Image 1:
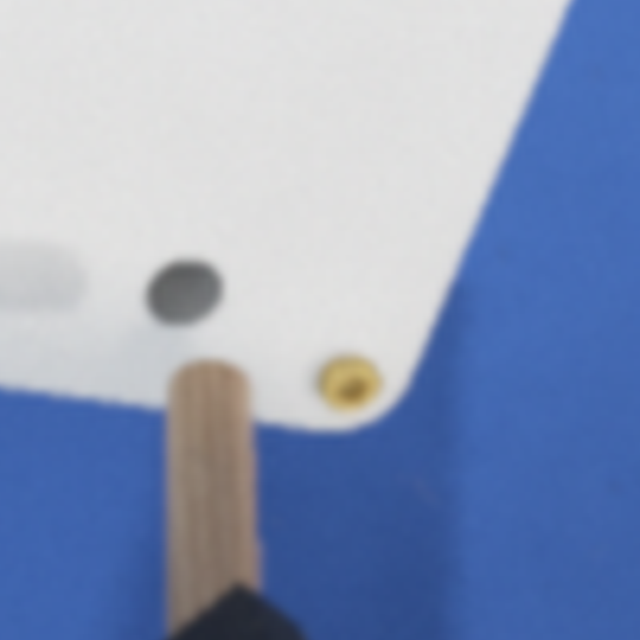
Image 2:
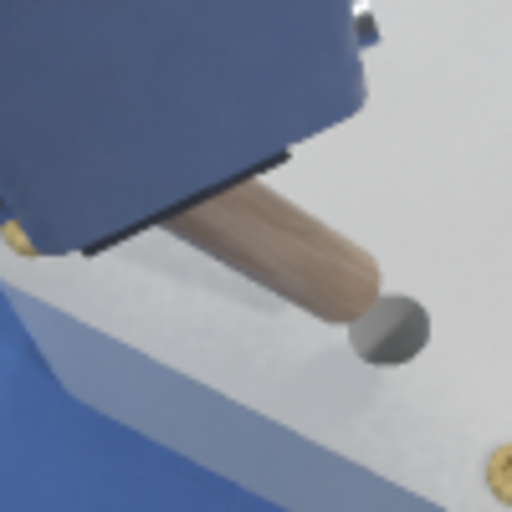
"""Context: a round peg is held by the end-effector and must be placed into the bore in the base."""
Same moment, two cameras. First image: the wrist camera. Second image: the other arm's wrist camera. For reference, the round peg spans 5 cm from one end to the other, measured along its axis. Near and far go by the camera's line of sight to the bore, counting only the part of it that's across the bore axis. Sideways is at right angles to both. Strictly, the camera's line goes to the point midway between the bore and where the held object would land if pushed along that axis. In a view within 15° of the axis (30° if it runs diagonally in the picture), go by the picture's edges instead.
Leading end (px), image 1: x=209, y=383
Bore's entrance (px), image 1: x=184, y=292
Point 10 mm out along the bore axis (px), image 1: x=218, y=348
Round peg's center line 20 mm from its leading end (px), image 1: x=212, y=567
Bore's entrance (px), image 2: x=389, y=329
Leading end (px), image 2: x=345, y=286
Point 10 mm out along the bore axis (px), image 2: x=370, y=271
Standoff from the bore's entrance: 11.4 mm
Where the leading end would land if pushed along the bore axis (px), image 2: x=368, y=352
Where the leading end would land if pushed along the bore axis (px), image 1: x=170, y=318
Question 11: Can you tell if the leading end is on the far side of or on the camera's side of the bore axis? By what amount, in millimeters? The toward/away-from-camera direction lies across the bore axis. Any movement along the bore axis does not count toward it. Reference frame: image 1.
Far side, 1.7 mm
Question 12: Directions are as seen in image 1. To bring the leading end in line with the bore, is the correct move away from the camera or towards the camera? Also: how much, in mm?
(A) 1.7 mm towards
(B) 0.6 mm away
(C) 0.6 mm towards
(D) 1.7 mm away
A
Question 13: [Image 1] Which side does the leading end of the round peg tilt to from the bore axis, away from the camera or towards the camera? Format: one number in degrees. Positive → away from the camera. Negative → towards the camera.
-7
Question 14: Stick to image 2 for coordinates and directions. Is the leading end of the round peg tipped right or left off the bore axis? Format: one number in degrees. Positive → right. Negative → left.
+21
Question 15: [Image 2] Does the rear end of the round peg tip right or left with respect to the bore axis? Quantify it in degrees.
Left, 21°
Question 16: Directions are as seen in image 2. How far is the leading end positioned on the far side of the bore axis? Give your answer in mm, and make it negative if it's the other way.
-1.5
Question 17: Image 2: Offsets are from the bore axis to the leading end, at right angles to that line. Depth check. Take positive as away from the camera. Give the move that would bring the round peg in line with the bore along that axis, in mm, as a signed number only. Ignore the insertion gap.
+1.5
